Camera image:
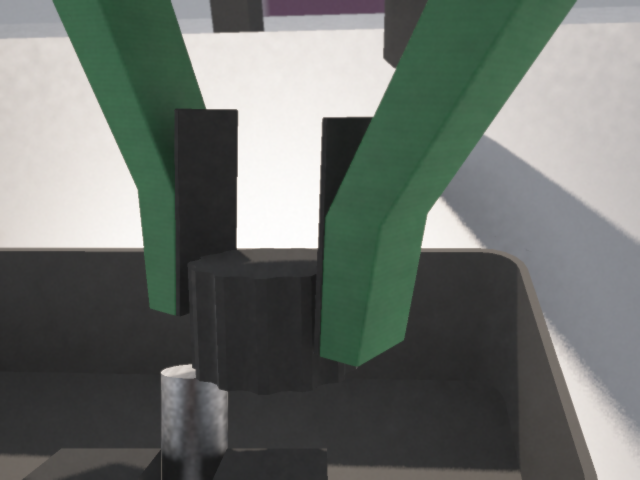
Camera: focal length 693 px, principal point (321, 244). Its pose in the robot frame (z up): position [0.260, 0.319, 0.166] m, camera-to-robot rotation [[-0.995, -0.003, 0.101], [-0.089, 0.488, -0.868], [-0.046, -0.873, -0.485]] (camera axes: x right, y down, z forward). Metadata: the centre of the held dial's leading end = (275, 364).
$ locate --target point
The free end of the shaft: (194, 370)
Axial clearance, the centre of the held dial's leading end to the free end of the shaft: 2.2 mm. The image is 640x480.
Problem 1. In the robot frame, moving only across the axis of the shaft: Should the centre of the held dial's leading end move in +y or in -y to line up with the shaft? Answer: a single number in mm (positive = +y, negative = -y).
-4.3
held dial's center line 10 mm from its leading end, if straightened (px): (275, 284)
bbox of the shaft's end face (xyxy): [161, 364, 227, 378]
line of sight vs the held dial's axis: 71 deg

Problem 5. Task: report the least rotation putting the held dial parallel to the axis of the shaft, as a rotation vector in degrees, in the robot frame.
[7, 0, 0]
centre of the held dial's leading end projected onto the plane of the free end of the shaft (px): (275, 381)

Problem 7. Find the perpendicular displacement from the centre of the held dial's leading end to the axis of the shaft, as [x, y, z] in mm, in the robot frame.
[11.8, -4.3, -2.2]

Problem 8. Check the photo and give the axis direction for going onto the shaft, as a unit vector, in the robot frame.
[0.00, 0.46, -0.89]
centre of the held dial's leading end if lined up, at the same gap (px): (194, 354)

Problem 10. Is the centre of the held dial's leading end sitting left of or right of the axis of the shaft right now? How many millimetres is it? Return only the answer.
right, 10.4 mm

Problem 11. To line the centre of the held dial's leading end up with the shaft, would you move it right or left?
left

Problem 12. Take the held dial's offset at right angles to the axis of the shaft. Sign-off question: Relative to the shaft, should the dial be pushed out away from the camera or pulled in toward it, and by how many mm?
Out away from the camera, 7.4 mm

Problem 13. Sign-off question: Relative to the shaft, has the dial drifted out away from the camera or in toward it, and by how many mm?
In toward the camera, 7.4 mm
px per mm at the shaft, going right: 7.6

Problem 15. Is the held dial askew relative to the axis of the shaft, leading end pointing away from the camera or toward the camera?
away

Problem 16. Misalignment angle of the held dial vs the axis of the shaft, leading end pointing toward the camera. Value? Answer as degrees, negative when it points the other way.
-7
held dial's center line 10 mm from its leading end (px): (273, 285)
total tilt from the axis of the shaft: 7 deg
